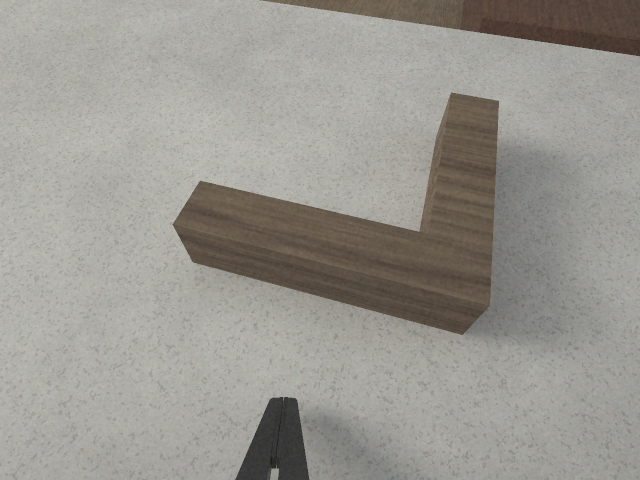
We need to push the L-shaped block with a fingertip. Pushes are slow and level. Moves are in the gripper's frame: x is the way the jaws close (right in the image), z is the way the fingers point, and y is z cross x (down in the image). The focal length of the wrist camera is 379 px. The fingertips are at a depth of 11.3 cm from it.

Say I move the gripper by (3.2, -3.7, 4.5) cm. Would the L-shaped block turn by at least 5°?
No

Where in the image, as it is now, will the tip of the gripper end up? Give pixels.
(375, 241)

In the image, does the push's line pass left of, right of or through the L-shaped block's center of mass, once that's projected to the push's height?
Through it
